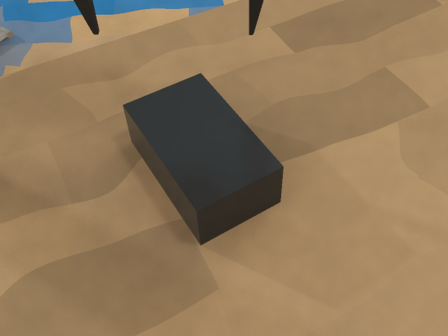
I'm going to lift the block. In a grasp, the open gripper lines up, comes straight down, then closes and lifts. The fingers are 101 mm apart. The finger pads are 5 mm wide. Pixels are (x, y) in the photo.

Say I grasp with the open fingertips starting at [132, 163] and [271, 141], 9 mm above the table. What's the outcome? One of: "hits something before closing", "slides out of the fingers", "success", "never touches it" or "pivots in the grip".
success
